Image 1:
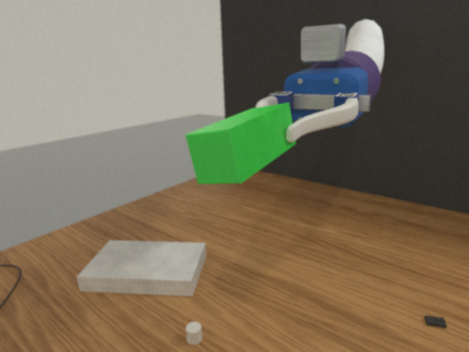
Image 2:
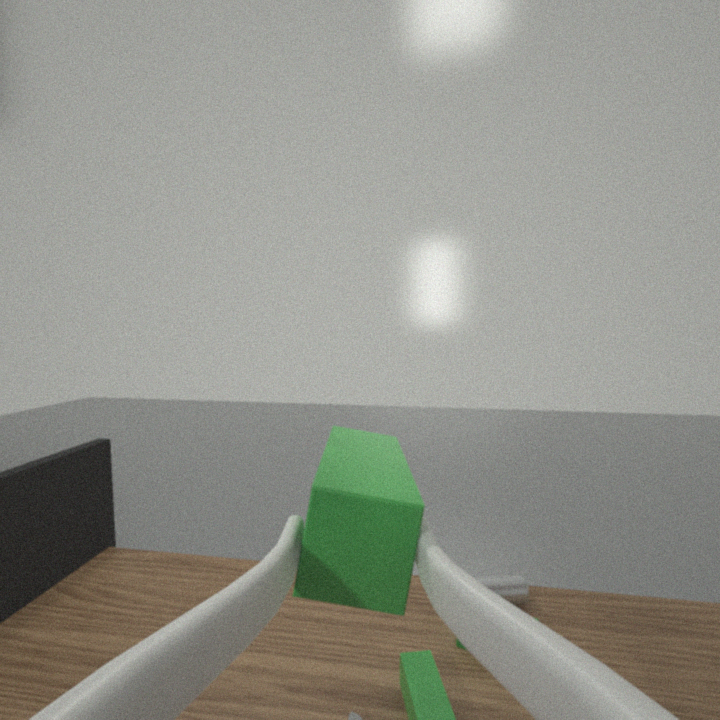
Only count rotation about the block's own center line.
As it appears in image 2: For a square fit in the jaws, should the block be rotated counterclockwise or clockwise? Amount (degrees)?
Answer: counterclockwise, 10°
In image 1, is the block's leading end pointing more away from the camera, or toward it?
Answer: toward
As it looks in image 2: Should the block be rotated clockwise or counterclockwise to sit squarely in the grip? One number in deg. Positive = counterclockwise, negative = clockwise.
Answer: 10
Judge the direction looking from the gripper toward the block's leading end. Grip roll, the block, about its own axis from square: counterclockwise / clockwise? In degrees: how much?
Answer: clockwise, 10°
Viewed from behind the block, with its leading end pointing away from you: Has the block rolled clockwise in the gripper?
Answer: yes
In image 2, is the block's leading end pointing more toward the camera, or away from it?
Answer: away
